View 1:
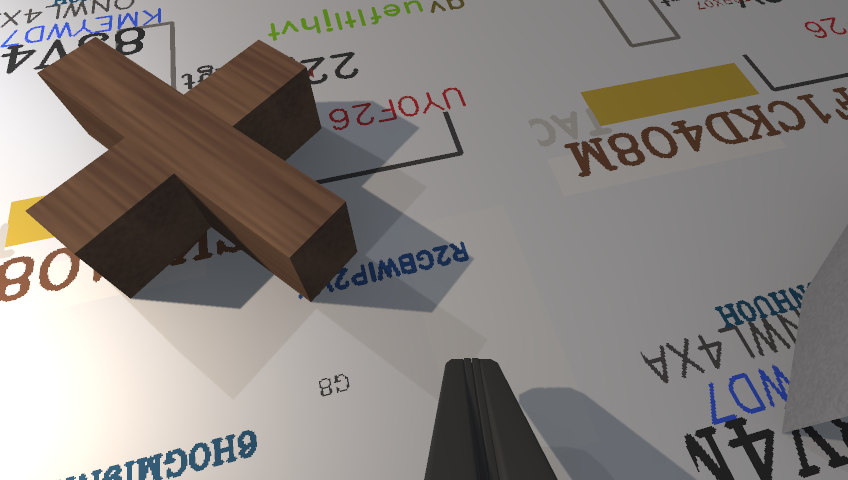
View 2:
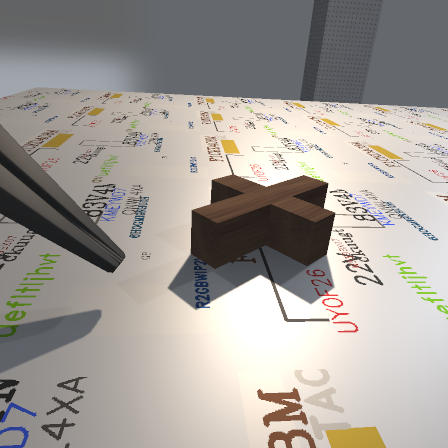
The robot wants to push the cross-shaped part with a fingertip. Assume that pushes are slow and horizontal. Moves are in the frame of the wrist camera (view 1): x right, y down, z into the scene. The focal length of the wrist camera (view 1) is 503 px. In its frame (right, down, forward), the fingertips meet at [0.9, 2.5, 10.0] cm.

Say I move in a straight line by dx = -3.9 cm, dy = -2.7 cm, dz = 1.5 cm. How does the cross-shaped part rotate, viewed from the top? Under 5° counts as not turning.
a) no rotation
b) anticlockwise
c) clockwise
a

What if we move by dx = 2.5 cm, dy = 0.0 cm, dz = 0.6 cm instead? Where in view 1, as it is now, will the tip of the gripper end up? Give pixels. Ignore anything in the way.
[585, 358]

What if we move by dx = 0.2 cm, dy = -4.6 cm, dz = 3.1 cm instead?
[466, 156]
